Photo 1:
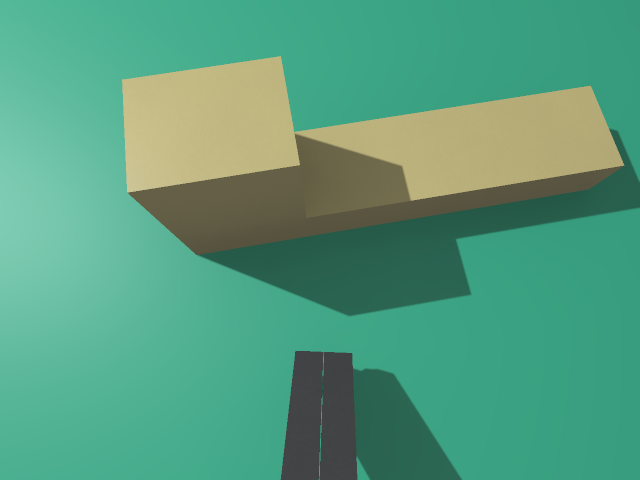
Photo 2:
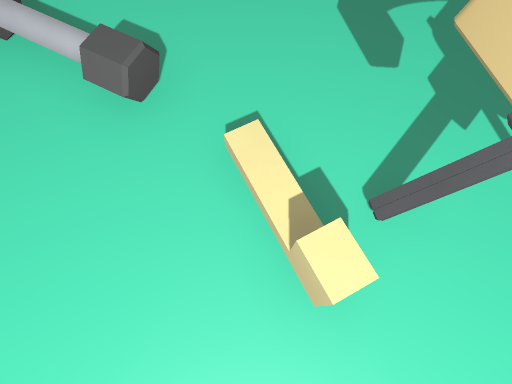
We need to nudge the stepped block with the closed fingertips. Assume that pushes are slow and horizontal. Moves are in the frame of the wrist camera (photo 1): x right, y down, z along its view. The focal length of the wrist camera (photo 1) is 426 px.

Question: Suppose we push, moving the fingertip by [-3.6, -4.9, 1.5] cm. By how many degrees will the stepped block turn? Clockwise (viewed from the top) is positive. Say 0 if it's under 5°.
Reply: 16

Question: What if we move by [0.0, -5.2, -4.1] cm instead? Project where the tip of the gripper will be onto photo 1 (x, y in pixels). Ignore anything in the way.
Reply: [325, 143]

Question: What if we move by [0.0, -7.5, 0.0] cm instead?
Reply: [323, 96]

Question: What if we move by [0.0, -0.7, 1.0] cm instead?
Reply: [323, 328]

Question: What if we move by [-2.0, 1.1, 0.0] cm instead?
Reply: [252, 399]
